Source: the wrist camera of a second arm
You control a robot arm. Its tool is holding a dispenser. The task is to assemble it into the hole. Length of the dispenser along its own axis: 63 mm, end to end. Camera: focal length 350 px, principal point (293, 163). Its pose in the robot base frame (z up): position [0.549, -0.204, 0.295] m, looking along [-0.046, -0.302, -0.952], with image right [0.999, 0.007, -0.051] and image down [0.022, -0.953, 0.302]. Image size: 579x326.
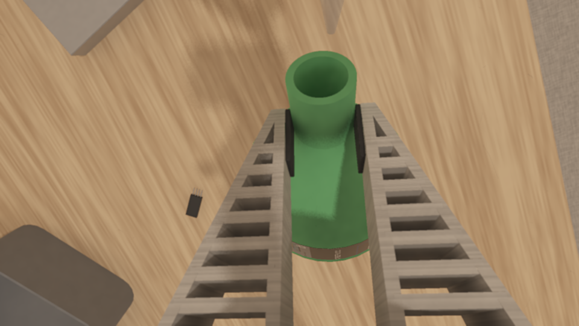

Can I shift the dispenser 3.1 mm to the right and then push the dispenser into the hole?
No. That move goes the wrong way. Swing the dispenser's rear end 3 degrees to the left and 3 degrees toward the viewer, pivoting on its tip. Move the dispenser 3.1 mm to the left. Then guide it straight in.
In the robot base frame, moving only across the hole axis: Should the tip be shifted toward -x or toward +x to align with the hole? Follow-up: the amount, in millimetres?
3.1 mm -x
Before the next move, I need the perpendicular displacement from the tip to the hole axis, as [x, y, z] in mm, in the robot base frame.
[-3.1, -0.3, -0.1]
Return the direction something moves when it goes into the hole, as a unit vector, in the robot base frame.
[0.08, -0.73, -0.68]
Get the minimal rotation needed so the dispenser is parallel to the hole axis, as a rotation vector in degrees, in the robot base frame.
[4, -2, 2]
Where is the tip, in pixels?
(331, 31)
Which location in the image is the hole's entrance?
(320, 76)
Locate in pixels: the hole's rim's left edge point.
(293, 78)
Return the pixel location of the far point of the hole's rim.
(320, 56)
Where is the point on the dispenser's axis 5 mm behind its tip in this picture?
(331, 13)
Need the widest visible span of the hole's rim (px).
55
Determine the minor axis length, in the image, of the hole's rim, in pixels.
41
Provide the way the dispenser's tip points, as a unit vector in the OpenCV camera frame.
[0.06, 0.54, 0.84]
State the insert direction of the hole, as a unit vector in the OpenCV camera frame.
[0.11, 0.49, 0.87]
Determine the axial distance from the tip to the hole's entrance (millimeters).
15.3
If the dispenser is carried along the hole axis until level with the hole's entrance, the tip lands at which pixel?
(331, 75)
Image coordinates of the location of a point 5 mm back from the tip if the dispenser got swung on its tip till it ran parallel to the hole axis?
(330, 14)
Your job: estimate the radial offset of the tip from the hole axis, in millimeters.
3.1
